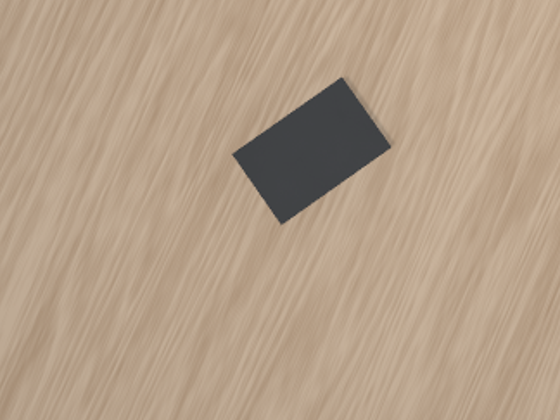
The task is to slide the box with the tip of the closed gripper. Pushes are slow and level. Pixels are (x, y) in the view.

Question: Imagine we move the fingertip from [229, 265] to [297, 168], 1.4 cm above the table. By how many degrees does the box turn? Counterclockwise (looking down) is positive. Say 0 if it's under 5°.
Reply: 0

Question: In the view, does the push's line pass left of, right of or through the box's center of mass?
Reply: Through it

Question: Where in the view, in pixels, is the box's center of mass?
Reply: [311, 149]
